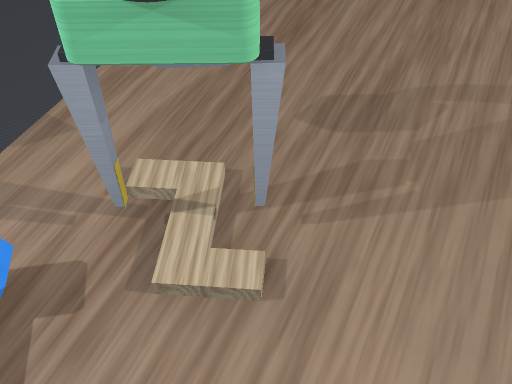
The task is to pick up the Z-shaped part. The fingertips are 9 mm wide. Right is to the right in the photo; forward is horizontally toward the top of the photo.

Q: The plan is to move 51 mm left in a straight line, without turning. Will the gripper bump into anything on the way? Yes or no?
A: No
